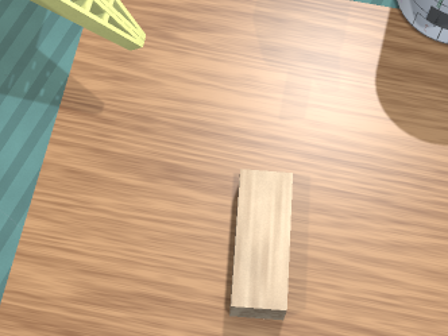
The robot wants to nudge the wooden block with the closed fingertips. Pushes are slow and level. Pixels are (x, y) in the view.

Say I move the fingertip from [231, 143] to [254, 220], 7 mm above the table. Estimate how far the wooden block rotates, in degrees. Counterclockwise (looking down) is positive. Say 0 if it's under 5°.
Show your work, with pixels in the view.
In the view, it goes mostly down.
The center of mass is at [261, 243].
The push's line passes through the center of mass.
Pushing down, through the center of mass, slides it with almost no turn.
Answer: 0
